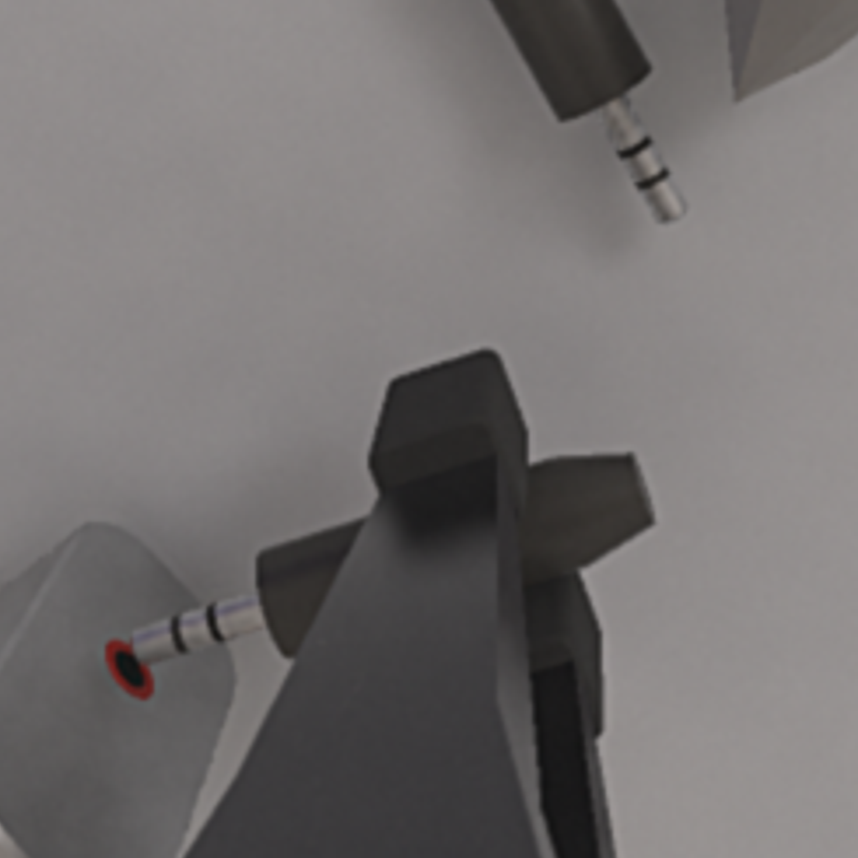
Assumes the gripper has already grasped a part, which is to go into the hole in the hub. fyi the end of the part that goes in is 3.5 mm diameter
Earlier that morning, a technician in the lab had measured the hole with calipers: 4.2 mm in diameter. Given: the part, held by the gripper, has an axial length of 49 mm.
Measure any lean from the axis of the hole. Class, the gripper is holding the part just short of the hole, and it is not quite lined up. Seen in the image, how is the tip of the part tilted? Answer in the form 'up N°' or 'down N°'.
up 19°
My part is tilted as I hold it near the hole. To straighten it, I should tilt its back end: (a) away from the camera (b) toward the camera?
b
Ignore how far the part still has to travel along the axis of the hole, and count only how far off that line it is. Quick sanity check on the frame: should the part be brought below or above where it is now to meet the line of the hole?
Below
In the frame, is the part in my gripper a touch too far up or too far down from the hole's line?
up
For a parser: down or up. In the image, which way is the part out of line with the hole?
up
